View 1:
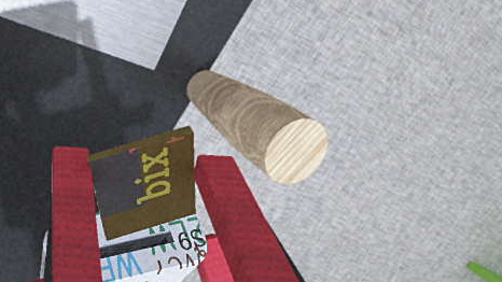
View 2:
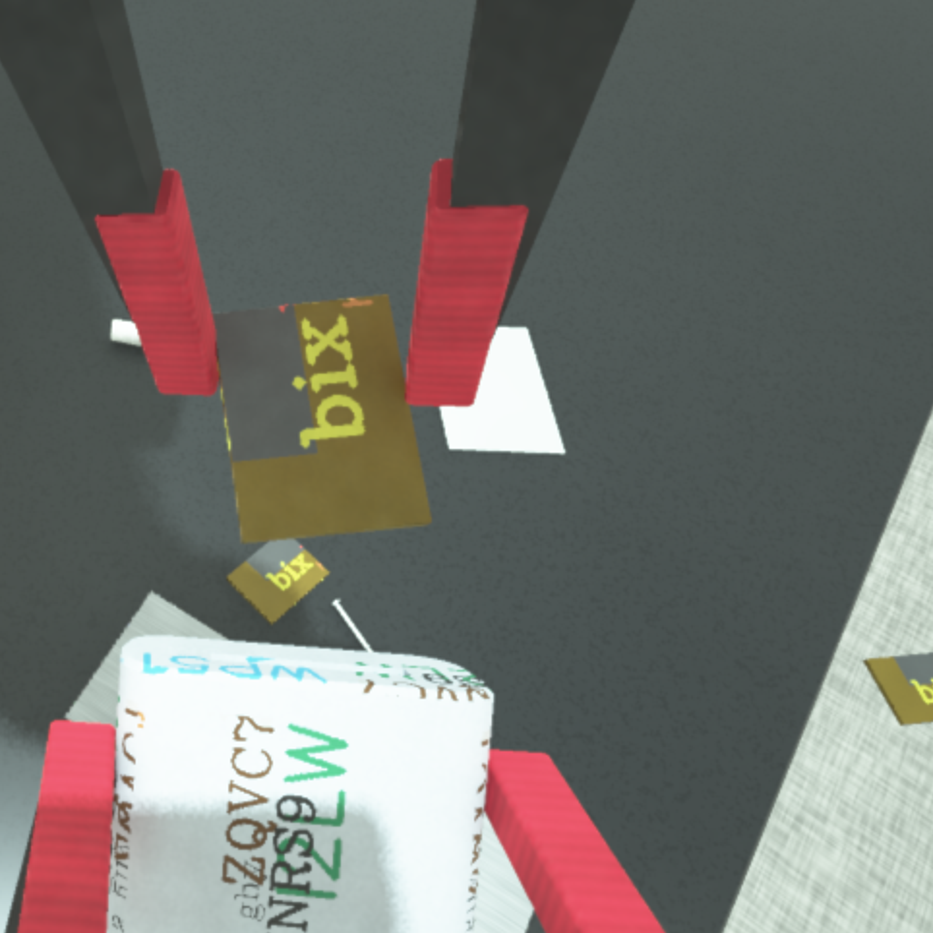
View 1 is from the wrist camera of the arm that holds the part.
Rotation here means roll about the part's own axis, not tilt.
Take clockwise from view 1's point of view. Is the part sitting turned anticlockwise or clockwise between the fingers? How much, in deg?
Anticlockwise, 14 deg
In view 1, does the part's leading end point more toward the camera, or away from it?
Away
